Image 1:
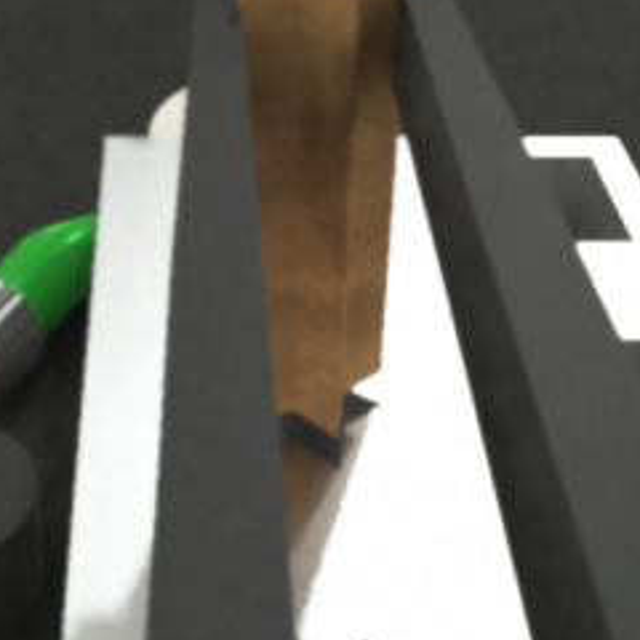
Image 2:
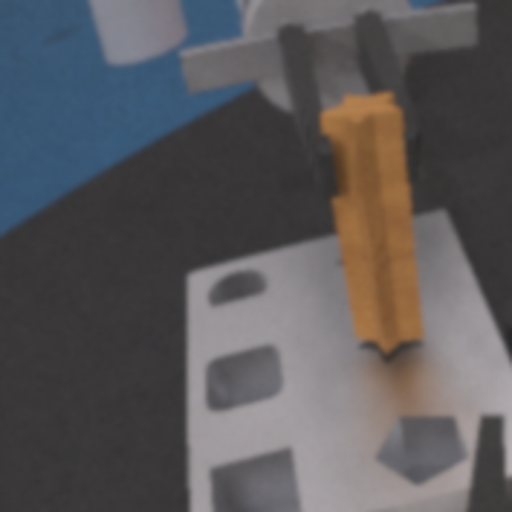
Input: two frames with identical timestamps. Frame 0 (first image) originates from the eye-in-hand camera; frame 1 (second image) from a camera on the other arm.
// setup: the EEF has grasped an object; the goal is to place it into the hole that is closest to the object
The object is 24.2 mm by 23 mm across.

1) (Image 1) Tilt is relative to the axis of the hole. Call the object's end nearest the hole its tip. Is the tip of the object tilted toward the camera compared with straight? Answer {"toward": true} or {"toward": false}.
{"toward": false}
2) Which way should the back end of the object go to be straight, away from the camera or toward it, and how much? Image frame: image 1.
Away from the camera, 3 degrees.
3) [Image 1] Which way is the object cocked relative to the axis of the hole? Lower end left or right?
right
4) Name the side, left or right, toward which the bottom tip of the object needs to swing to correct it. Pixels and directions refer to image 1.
left
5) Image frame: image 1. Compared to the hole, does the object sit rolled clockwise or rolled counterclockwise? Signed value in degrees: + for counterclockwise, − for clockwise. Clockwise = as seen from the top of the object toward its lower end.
0
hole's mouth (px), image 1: (306, 405)
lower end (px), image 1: (305, 378)
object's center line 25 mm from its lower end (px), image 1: (307, 266)
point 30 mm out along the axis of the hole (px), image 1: (318, 264)
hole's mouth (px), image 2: (391, 338)
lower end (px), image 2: (391, 331)
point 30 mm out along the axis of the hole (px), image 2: (377, 271)
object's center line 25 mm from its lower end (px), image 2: (383, 272)
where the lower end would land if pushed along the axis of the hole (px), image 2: (393, 341)
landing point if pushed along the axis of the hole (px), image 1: (303, 397)
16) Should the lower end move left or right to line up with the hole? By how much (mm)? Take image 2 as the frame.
0.4 mm left
